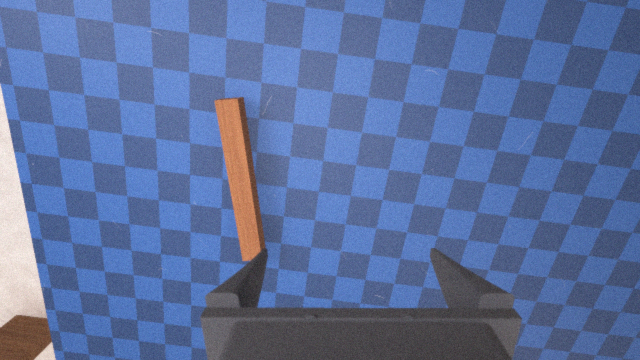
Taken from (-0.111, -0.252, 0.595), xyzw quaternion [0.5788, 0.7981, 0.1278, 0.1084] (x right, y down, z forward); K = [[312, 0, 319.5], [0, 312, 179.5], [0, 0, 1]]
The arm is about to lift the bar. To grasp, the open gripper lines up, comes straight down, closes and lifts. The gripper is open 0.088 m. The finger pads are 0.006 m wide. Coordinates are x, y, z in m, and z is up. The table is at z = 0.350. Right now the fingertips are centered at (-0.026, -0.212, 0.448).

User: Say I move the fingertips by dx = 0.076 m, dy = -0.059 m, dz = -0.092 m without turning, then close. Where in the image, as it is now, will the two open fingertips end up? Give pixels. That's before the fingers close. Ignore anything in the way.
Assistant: (200, 247) and (299, 247)

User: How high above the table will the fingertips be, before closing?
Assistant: 0.006 m

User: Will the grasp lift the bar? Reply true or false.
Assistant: true

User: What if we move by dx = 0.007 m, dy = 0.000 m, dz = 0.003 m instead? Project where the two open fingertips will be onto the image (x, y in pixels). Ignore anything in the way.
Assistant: (263, 266) and (426, 266)

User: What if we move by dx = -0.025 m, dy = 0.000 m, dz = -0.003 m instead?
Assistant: (280, 210) and (448, 209)

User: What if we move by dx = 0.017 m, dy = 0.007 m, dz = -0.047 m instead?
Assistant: (283, 238) and (408, 238)

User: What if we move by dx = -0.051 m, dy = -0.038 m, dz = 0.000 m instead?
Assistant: (218, 144) and (401, 141)
